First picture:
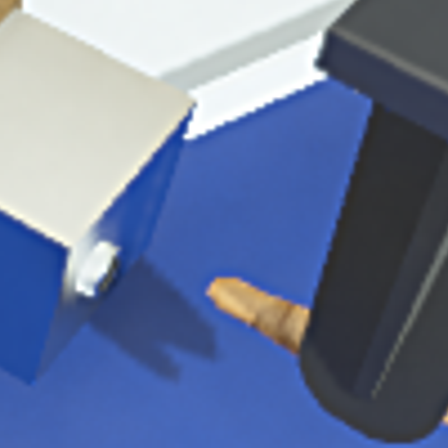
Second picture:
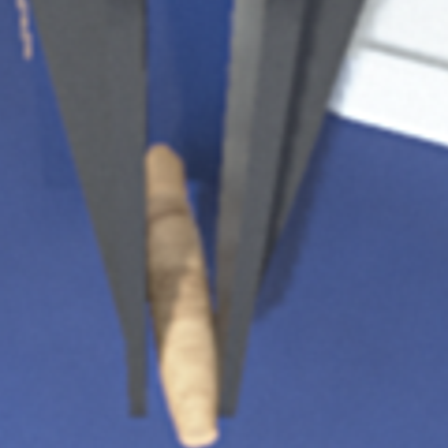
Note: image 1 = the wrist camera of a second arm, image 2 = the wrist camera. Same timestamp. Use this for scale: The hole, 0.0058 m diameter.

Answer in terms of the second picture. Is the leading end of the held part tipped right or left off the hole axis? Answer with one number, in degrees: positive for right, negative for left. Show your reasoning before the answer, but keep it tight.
Leading end at [159, 153]
30 mm back along its center line: [186, 349]
If it were straight, that would be at [176, 349]
The difference has a component of 10.5 px right
At about 8.02 px/mm, that's 10.5 / 8.02 = 1.3 mm
Its back end leans asin(1.3 / 30) = 2° that way, so its leading end points left
=> -2
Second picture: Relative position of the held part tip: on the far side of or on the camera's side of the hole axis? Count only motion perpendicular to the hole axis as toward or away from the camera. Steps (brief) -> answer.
The second picture: leading end at [159, 153], hole at [111, 86]
The first picture: leading end at [212, 286], hole at [108, 275]
Let g be the gap along the axis, d the offset away from the second picture's camera, and s the offset to the right in the second picture
s ≈ 5.7 mm
In the second picture it looks 8.0 mm out along the axis: 0.69 g + 0.72 d - 0.02 s = 8.0
In the first picture it looks 14.8 mm out along the axis: 0.98 g + 0.15 d + 0.11 s = 14.8
Solving: g = 14.9 mm, d = -3.0 mm
=> camera's side
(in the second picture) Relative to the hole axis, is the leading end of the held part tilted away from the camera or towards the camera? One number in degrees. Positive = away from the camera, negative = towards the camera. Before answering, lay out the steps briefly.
If it were straight, the held part would be seen about 47° from end-on
It's seen about 47° from end-on
Its back end leans 47 - 47 = 0°
=> 0
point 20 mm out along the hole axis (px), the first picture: [218, 336]
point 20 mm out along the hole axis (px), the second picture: [120, 206]
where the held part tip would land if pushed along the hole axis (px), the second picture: [151, 63]
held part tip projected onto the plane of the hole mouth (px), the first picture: [130, 241]
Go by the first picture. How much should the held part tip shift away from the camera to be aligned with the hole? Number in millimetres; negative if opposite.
-1.0
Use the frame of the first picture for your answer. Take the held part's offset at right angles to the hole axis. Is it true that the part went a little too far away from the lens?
Yes
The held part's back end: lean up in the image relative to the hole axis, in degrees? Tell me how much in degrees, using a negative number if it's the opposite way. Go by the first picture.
2
